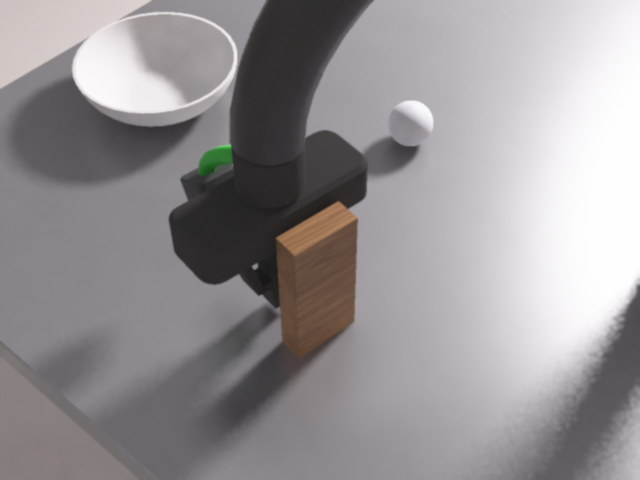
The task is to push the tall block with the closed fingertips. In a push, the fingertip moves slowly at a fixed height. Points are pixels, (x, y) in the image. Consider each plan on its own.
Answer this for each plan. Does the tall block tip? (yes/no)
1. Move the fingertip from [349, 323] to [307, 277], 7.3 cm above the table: yes
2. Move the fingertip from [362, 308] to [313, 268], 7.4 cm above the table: yes
